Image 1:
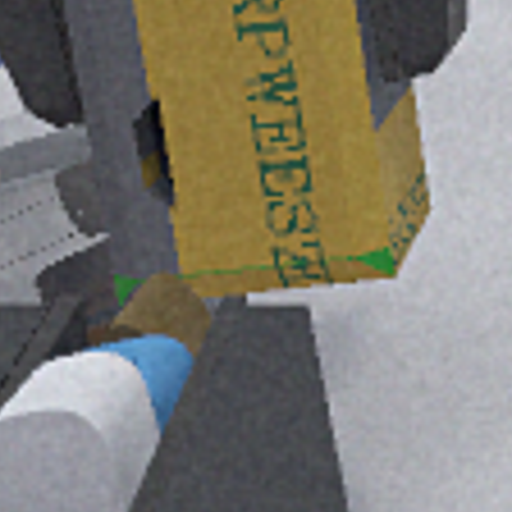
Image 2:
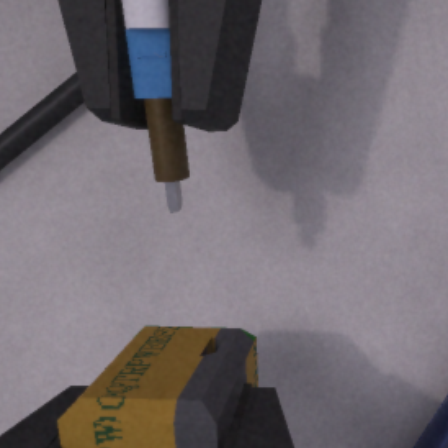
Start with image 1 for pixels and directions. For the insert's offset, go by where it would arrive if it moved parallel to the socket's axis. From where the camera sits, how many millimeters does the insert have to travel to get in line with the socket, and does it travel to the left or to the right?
7.3 mm, to the left
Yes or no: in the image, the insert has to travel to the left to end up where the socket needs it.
Yes
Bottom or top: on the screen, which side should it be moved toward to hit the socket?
top
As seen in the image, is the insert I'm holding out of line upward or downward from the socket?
downward
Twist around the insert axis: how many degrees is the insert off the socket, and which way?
5°, counterclockwise
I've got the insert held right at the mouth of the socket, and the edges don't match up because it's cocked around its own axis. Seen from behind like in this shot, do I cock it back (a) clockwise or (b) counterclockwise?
a
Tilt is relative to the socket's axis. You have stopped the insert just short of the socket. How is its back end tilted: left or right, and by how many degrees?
Right, 3°
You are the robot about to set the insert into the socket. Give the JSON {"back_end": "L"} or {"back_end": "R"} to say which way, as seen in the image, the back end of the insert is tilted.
{"back_end": "R"}
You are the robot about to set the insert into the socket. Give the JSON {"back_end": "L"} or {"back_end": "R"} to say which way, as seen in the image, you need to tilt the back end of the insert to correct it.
{"back_end": "L"}
